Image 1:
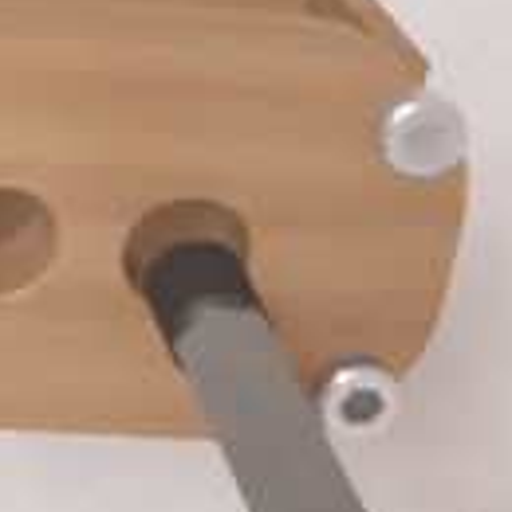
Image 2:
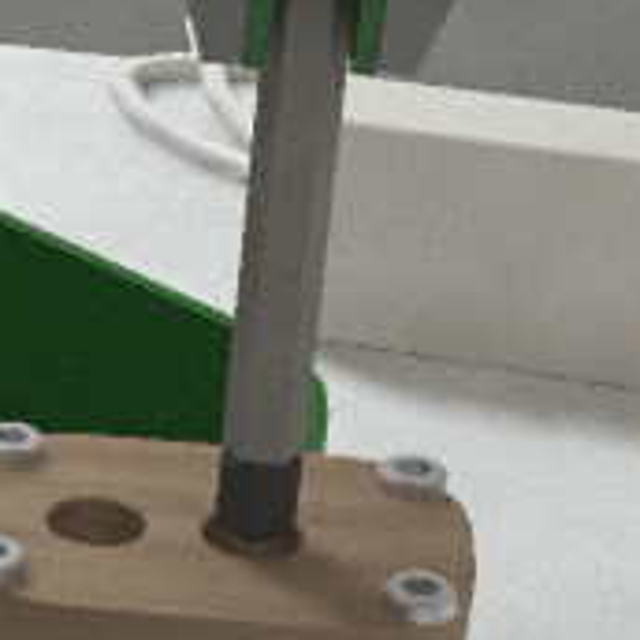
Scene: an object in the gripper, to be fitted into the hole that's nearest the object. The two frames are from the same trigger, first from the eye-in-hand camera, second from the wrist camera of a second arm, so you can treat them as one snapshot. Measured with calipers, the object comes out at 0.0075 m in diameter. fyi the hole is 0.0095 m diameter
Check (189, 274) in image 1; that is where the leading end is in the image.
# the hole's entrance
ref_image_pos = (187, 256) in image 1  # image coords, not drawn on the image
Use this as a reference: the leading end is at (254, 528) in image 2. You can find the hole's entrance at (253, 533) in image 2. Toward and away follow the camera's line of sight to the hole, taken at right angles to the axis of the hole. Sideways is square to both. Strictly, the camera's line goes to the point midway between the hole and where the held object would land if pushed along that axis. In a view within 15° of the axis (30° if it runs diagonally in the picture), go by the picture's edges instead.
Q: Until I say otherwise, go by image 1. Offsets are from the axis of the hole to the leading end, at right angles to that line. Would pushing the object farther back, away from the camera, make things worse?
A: Yes
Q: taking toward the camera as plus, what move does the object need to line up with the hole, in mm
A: +0.8 mm
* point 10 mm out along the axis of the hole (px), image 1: (229, 340)
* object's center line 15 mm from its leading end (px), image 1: (255, 408)
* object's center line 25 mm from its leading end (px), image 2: (280, 283)
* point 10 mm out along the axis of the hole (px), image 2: (263, 438)
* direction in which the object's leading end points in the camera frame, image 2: [0.00, 0.87, 0.50]
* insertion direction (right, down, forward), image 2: [0.00, 0.87, 0.50]
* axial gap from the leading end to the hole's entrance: 1.0 mm
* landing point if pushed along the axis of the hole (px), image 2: (253, 537)
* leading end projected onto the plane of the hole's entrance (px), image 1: (185, 266)
